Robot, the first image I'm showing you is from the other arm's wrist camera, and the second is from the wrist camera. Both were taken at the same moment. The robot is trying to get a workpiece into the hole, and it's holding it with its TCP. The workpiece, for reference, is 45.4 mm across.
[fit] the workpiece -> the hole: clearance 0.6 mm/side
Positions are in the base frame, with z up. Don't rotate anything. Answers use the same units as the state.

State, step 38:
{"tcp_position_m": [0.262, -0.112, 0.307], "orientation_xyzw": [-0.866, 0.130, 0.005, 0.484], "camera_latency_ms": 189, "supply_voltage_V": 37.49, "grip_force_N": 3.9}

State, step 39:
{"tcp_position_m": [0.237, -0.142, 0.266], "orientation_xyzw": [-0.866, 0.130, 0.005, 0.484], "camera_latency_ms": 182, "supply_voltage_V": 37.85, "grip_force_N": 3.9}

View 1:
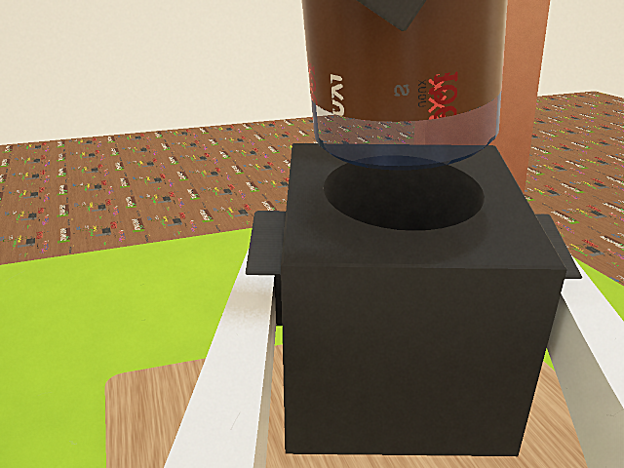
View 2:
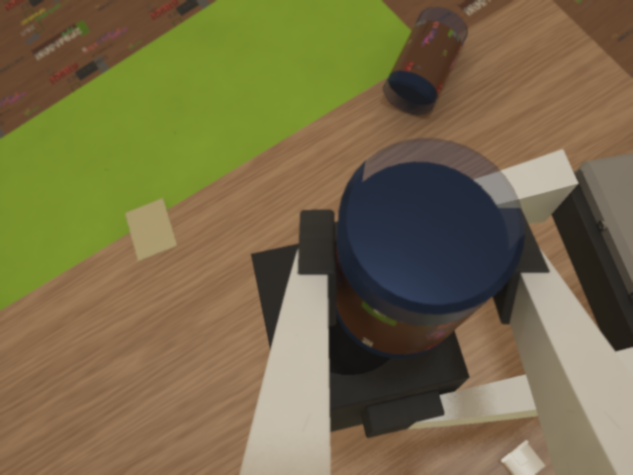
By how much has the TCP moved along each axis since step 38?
[-0.025, -0.030, -0.041]
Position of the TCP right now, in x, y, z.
[0.237, -0.142, 0.266]
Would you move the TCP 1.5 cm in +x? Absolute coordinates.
[0.252, -0.142, 0.266]
